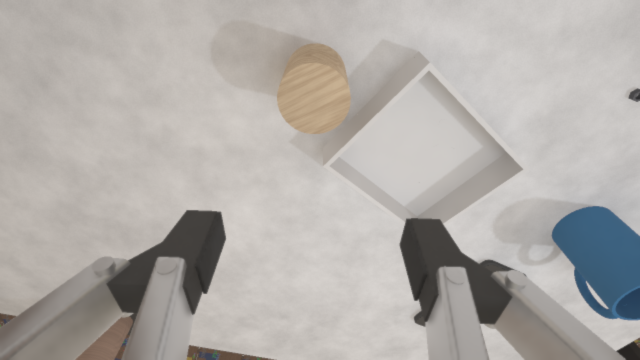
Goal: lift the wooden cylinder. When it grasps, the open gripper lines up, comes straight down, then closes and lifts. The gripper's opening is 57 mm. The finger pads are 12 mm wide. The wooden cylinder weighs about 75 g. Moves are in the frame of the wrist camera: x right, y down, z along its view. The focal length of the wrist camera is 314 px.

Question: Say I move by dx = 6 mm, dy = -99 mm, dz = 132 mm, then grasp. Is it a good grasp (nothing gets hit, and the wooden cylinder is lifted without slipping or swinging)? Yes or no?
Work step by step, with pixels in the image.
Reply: Open fingertips: [286, 64] and [364, 67]
Their height above the table: 34 mm
Way in: a finger hits the wooden cylinder at [282, 83].
Answer: No

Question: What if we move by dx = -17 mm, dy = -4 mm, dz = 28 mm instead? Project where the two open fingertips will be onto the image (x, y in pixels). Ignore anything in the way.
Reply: [204, 206] and [344, 211]

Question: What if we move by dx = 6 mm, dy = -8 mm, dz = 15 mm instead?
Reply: [253, 197] and [408, 203]

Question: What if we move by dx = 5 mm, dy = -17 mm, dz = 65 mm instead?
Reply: [272, 175] and [380, 179]

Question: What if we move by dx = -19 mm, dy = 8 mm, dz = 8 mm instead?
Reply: [176, 245] and [341, 251]
